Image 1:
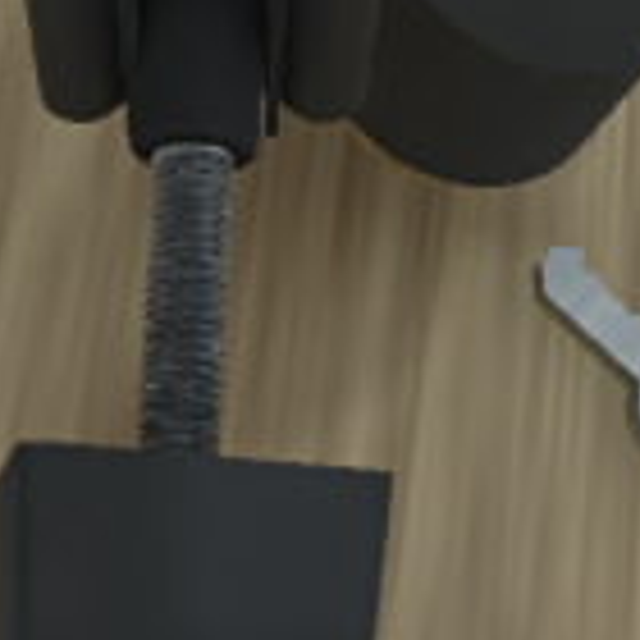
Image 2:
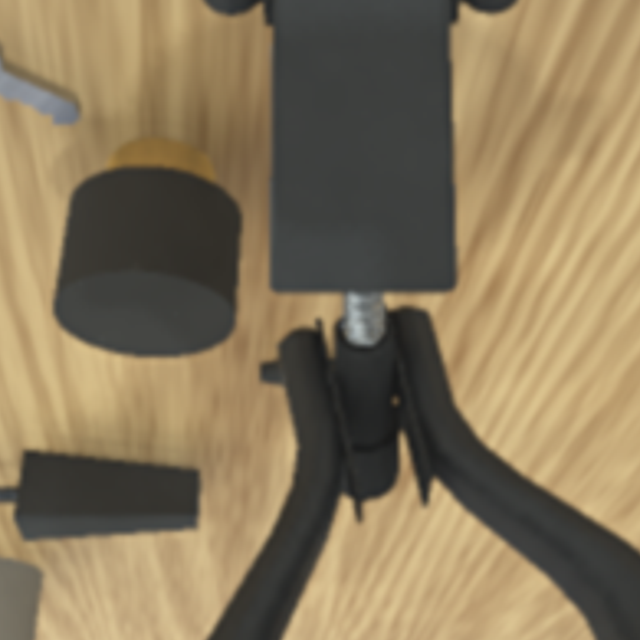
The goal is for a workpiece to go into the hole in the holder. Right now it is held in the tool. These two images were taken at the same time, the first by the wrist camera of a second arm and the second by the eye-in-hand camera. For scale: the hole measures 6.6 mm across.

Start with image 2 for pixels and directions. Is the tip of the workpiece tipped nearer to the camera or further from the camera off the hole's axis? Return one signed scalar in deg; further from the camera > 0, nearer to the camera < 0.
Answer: 0
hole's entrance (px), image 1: (193, 155)
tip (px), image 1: (193, 157)
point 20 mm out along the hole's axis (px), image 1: (179, 432)
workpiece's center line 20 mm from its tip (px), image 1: (179, 434)
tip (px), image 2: (363, 329)
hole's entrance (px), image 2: (363, 330)
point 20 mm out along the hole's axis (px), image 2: (363, 241)
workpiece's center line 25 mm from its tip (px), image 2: (362, 215)
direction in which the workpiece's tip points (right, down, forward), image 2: [0.00, 0.66, 0.75]
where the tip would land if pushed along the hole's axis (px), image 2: (363, 330)
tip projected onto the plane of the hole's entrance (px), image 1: (193, 155)
